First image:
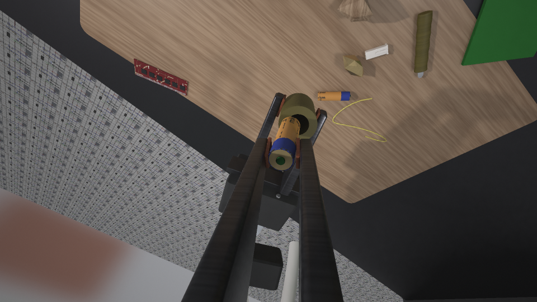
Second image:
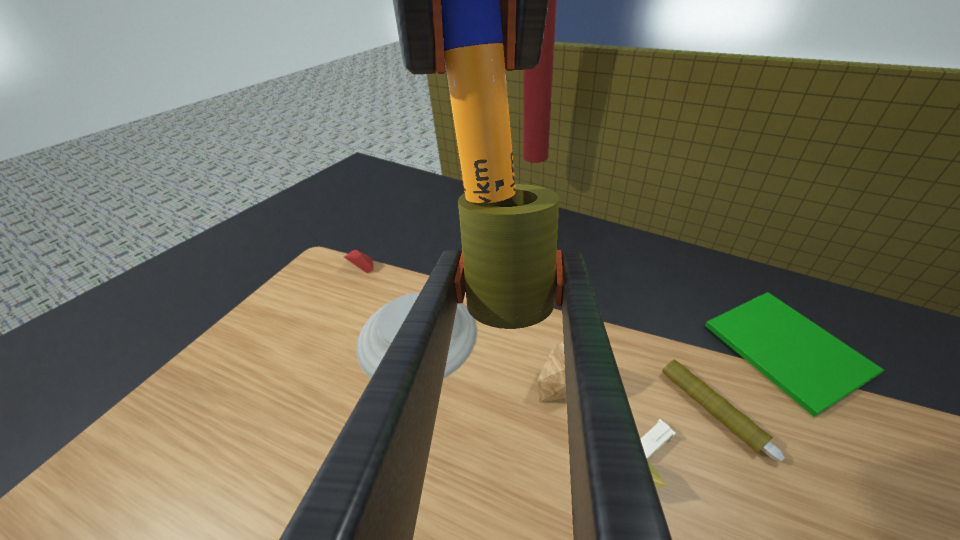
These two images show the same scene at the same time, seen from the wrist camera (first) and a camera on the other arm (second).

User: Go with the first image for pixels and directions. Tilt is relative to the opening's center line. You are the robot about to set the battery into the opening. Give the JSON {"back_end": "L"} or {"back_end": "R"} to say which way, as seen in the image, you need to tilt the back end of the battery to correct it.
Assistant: {"back_end": "R"}
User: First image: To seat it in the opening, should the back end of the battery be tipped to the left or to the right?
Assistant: right
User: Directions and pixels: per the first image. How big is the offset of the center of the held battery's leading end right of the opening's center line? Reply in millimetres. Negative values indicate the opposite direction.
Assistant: -5.2
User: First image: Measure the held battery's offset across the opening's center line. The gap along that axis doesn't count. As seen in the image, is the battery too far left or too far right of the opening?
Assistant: Too far left
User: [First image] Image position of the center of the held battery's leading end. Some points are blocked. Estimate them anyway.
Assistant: (290, 125)
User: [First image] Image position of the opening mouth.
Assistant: (297, 124)
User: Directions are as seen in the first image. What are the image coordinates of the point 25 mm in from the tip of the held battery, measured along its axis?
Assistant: (286, 140)
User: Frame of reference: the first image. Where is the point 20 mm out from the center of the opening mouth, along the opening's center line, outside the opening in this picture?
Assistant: (297, 136)
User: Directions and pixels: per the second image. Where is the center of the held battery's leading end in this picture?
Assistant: (490, 195)
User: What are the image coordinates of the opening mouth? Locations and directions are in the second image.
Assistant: (508, 197)
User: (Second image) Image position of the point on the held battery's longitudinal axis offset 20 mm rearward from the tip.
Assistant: (481, 120)
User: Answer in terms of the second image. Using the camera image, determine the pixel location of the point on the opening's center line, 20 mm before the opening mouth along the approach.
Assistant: (506, 123)
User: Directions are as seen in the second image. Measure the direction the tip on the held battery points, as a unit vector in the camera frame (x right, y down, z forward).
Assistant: [0.11, 0.88, 0.47]
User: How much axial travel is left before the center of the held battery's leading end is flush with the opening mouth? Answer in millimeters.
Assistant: 1.1 mm
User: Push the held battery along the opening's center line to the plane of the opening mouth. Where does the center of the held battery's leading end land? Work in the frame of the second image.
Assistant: (490, 199)
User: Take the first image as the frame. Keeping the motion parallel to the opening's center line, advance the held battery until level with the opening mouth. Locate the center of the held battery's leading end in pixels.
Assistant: (290, 125)
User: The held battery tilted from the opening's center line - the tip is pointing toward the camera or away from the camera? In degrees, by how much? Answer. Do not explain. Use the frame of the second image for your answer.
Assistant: 0°
